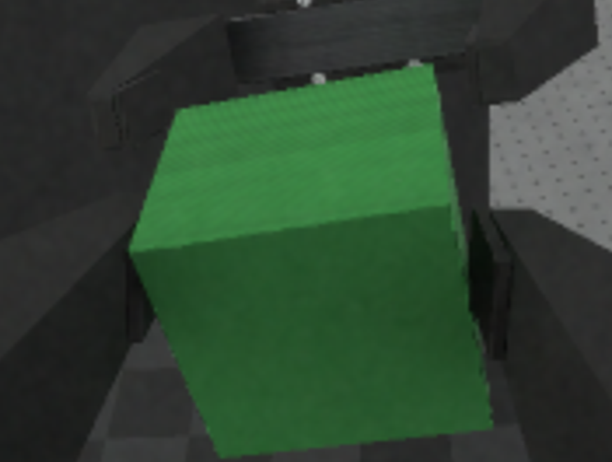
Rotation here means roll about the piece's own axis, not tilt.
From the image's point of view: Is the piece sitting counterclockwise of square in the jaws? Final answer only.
yes
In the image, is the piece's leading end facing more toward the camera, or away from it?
away
